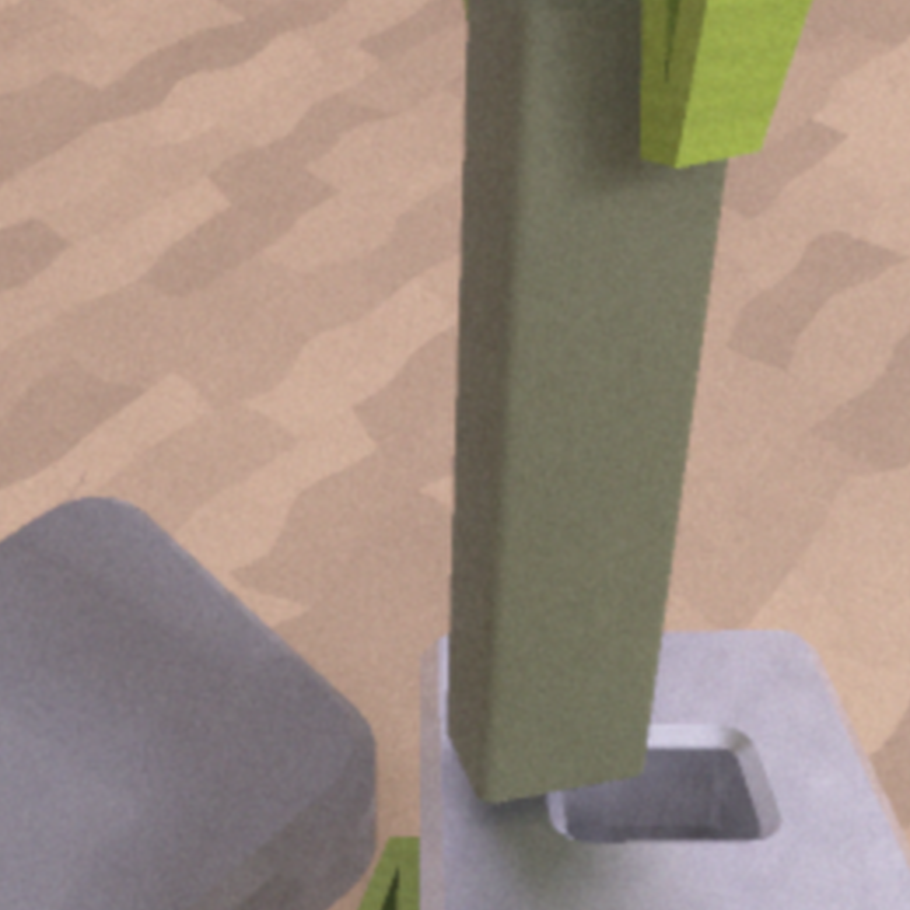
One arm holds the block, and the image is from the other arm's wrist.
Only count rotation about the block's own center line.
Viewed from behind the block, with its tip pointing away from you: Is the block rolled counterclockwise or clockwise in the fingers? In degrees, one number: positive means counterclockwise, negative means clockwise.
-18
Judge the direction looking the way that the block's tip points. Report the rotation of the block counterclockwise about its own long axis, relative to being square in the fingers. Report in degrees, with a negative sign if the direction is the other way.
-18
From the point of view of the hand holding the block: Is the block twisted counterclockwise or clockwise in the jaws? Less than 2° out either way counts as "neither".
Clockwise
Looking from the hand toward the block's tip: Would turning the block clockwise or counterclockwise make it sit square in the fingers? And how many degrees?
18° counterclockwise
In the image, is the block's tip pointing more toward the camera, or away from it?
Away
